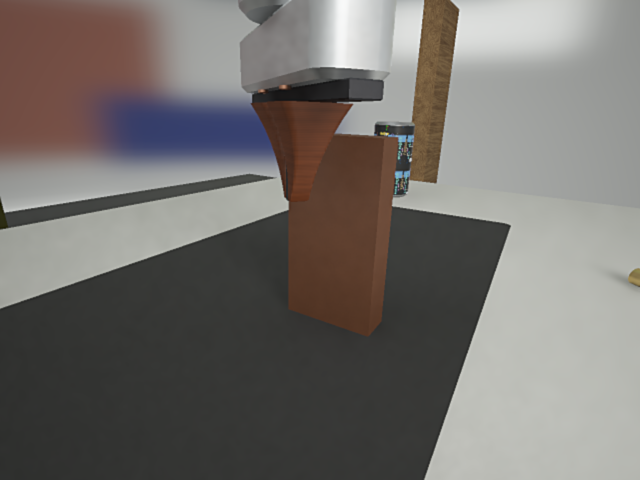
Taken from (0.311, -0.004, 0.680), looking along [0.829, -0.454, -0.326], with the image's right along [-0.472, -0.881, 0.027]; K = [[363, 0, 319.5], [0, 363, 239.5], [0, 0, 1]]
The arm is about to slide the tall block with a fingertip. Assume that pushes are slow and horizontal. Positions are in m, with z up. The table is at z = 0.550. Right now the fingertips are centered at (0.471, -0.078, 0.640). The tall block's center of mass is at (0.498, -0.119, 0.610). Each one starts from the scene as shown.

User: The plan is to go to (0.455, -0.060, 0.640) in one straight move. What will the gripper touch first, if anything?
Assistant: Nothing

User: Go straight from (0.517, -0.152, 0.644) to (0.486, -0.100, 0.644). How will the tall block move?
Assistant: It starts to tip over.

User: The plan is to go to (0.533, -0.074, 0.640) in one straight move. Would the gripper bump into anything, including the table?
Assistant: No.
